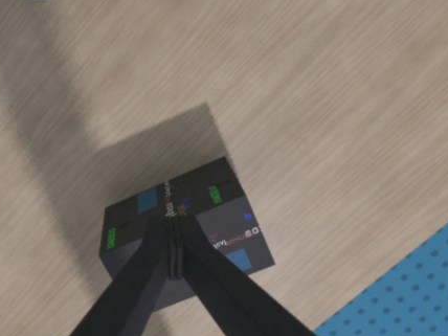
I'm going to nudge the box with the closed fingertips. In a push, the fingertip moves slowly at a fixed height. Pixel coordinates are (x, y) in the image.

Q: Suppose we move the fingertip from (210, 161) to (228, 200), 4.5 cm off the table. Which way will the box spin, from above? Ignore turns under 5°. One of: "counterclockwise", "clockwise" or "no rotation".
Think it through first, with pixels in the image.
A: In the image, it goes mostly down.
The center of mass is at (182, 233). Projected to the push's height, it's at (183, 238).
The push's line passes right of the center of mass.
Pushing down, right of the center of mass, turns it clockwise.
Answer: clockwise
